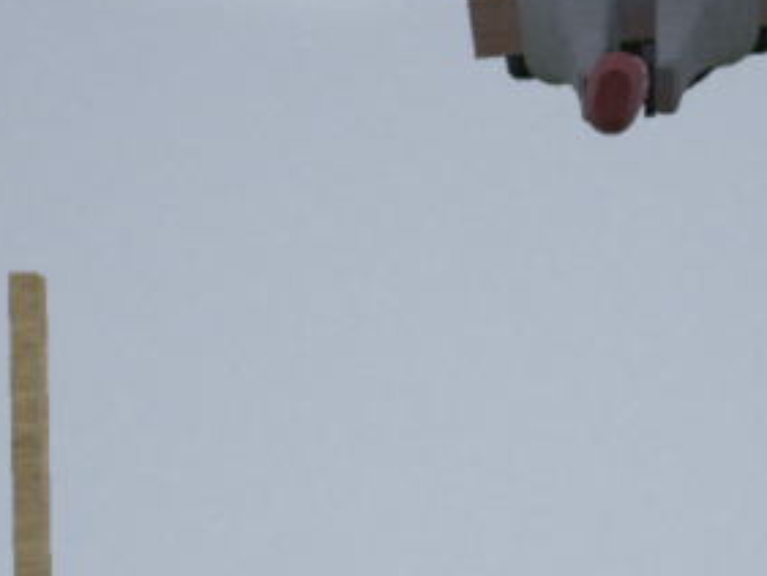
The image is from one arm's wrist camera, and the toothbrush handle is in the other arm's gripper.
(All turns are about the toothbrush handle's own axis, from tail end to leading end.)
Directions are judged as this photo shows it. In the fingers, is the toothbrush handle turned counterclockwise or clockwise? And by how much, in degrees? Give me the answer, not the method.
Clockwise, 16°
